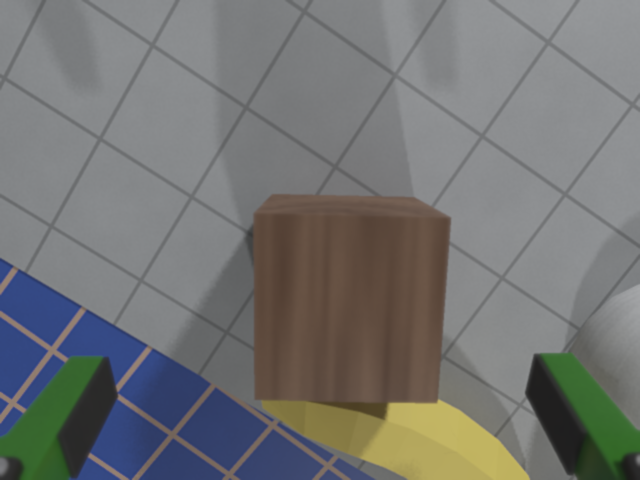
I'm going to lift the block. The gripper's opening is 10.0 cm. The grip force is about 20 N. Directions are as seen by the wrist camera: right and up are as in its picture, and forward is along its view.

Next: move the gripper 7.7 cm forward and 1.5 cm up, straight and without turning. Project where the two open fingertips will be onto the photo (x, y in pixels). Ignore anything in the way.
(194, 285) and (446, 283)

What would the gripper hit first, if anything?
The table

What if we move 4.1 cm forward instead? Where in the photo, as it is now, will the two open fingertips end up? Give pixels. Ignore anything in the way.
(167, 341) and (474, 339)

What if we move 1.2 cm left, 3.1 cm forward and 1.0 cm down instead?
(119, 382) and (447, 379)

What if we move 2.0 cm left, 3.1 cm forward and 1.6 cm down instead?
(93, 399) and (420, 397)

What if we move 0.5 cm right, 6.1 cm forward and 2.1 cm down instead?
(198, 388) and (471, 386)

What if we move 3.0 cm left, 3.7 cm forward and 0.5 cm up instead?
(69, 328) and (384, 326)

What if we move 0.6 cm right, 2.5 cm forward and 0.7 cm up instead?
(171, 329) and (513, 326)

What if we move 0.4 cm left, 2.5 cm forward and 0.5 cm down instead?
(136, 371) and (478, 368)
